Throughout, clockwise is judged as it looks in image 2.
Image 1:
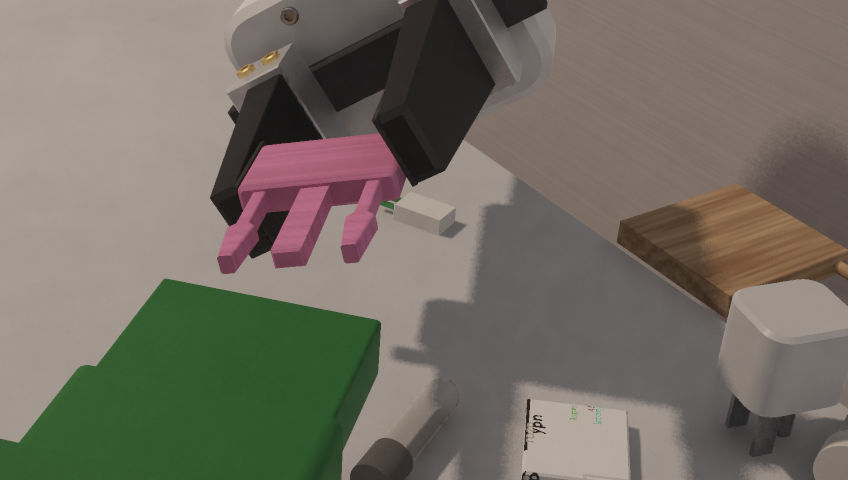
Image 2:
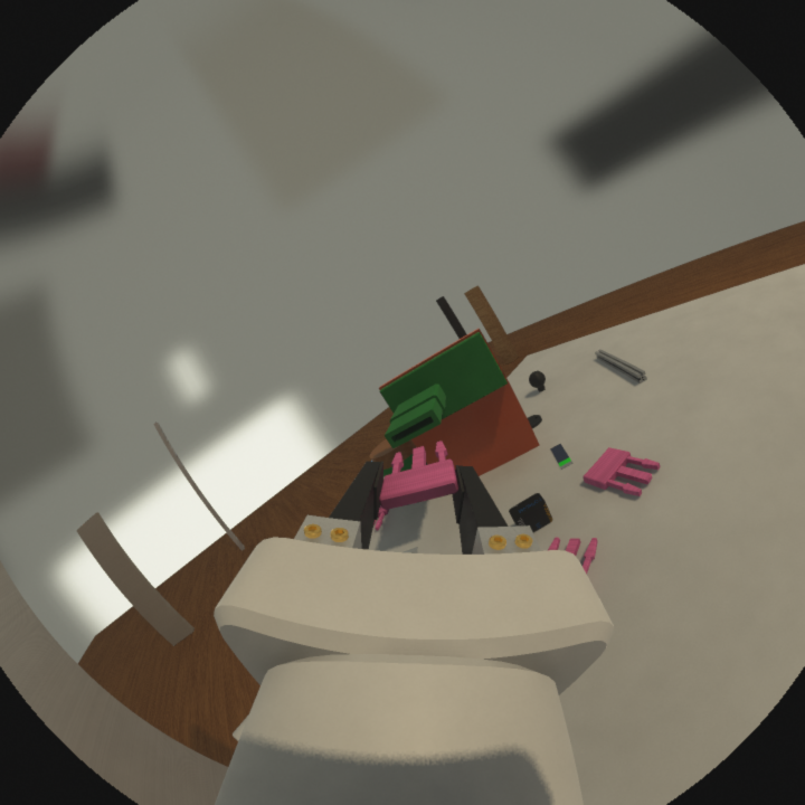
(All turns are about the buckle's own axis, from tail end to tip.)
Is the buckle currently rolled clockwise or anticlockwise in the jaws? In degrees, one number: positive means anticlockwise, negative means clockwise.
20

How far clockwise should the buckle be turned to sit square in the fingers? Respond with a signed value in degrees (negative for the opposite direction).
20

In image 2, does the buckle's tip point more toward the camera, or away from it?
Away
